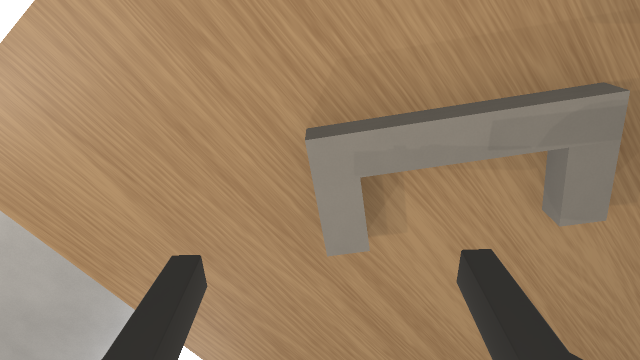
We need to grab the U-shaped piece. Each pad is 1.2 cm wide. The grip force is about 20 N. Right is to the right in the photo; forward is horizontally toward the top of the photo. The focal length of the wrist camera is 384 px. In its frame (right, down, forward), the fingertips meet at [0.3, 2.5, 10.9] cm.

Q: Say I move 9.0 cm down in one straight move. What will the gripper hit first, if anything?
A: The U-shaped piece

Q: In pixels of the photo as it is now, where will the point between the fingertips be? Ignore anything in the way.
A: [327, 152]

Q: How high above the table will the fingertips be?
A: 0.9 cm

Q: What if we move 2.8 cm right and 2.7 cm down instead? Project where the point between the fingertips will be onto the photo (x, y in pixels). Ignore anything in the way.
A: [410, 219]

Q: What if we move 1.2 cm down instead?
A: [330, 245]

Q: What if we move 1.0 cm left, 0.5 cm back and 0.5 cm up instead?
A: [296, 294]

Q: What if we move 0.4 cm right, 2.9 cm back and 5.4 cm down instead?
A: [336, 243]

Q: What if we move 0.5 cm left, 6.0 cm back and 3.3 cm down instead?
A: [316, 330]

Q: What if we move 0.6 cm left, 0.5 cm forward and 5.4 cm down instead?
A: [314, 174]

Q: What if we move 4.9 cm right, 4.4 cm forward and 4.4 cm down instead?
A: [475, 80]
